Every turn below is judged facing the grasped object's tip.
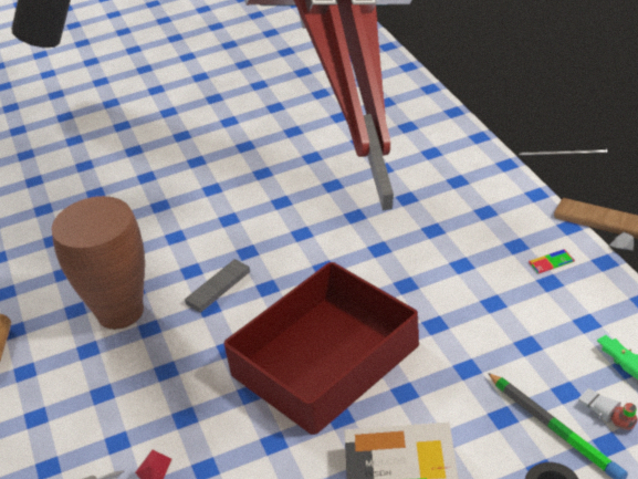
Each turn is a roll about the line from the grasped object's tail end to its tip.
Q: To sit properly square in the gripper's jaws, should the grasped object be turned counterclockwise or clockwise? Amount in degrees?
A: clockwise, 15 degrees
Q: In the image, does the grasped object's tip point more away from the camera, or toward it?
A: toward
